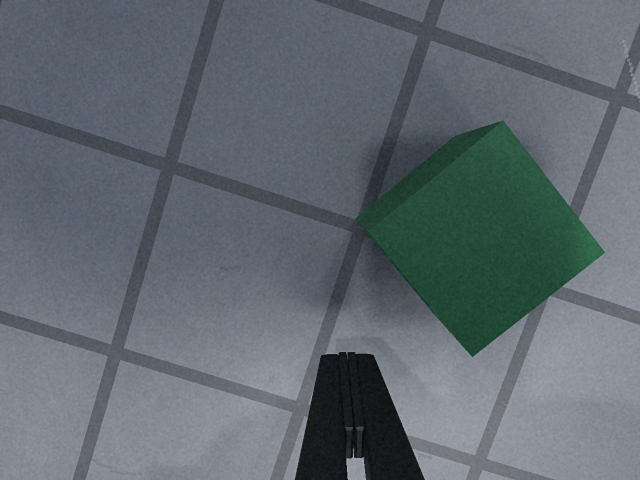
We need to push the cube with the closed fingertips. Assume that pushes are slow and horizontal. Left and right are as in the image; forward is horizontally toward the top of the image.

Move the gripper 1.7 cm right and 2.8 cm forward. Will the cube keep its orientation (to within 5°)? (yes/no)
no
